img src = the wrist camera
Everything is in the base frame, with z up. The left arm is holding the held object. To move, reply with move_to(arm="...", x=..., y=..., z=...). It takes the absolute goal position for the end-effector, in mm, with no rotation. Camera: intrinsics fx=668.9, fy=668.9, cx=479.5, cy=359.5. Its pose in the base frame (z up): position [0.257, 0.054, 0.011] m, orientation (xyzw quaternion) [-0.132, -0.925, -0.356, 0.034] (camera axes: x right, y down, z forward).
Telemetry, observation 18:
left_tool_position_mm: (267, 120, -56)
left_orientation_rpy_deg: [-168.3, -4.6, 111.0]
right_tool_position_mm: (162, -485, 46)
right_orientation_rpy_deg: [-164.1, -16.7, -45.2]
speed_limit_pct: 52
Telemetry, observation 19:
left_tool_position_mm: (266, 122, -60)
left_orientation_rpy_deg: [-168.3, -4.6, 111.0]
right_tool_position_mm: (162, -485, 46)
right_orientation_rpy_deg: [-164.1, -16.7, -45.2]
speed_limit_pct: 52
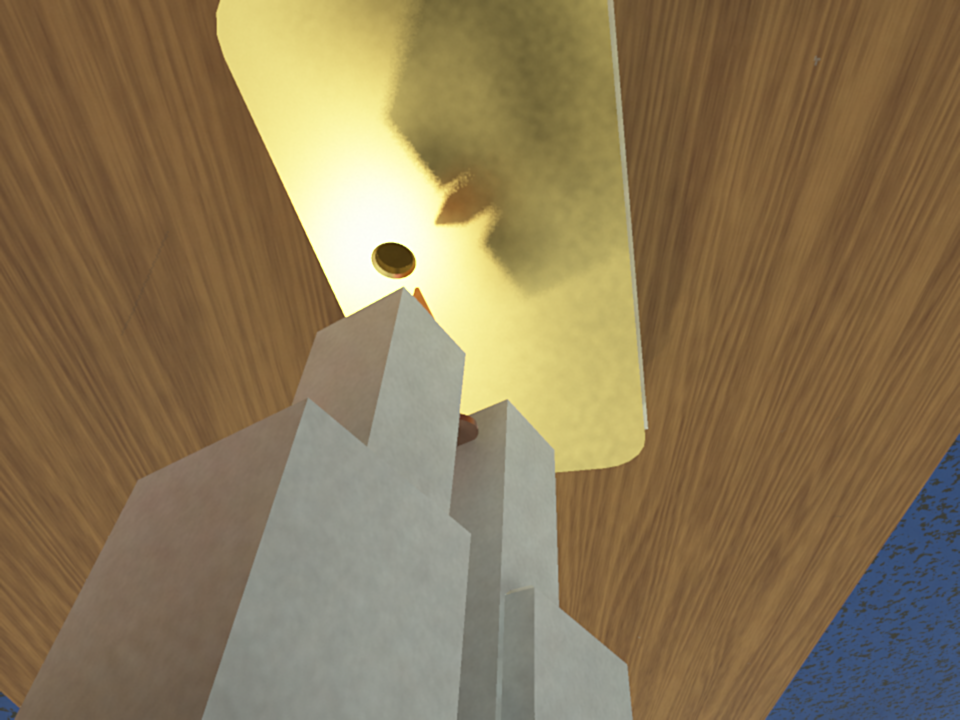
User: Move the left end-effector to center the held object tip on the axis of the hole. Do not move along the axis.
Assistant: move_to(arm="left", x=271, y=122, z=-61)
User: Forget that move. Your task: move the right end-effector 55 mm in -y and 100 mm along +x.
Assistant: move_to(arm="right", x=262, y=-540, z=46)
